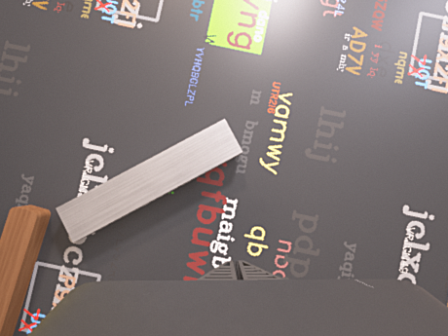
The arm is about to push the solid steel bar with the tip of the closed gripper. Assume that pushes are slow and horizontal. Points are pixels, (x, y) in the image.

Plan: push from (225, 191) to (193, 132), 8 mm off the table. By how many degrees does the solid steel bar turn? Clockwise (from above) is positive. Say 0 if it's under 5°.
-27
